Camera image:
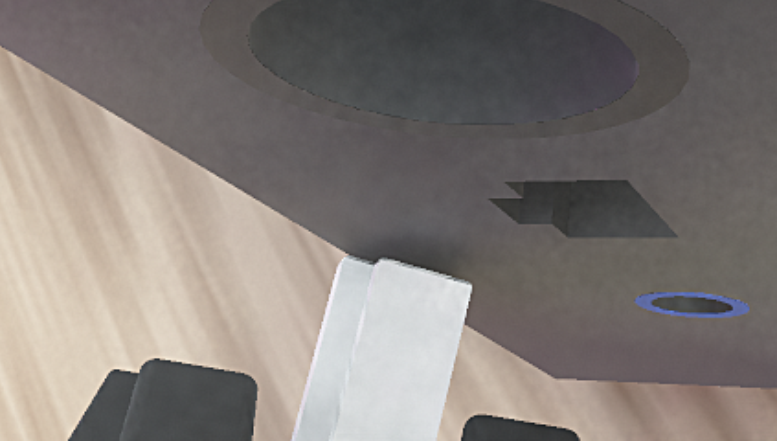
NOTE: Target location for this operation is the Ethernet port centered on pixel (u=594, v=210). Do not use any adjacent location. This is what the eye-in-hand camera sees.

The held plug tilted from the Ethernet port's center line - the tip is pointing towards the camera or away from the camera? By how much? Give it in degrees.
3° towards

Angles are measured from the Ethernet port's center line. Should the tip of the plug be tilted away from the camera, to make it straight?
Yes

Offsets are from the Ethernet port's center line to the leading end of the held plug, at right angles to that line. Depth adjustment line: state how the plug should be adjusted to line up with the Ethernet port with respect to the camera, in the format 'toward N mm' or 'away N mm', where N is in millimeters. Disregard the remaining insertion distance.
toward 18.9 mm

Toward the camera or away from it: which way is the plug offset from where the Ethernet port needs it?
Away

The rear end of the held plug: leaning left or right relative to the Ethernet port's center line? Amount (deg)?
9° left

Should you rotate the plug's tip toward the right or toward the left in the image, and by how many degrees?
Toward the left, 9°

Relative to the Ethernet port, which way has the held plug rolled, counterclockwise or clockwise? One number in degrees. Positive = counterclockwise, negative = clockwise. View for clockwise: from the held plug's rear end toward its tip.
-32

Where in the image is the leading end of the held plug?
x=414, y=279

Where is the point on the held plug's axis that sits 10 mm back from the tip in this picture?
x=380, y=418

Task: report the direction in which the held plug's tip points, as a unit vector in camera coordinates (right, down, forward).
[0.26, -0.91, 0.31]

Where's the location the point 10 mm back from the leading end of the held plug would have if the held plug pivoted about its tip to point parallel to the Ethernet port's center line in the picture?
x=401, y=421

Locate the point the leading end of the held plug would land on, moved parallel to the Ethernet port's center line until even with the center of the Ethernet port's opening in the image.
x=416, y=265
